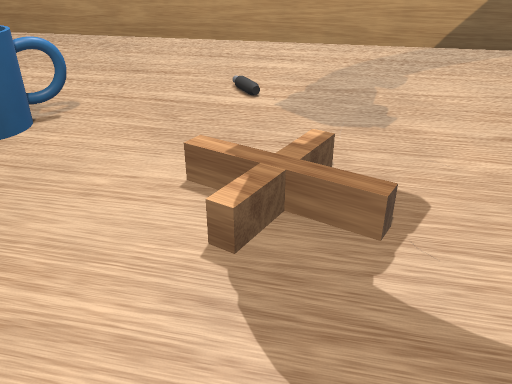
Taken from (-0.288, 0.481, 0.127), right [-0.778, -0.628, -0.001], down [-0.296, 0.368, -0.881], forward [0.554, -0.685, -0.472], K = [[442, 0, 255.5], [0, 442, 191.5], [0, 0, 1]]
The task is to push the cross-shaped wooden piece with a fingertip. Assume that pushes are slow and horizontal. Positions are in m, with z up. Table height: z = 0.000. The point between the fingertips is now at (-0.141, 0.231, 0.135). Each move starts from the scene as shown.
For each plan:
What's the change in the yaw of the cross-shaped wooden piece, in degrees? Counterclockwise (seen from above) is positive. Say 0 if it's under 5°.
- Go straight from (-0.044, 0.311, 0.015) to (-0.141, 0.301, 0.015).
0
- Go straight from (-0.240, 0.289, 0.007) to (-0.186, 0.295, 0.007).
0
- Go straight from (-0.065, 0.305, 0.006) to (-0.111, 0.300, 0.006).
0
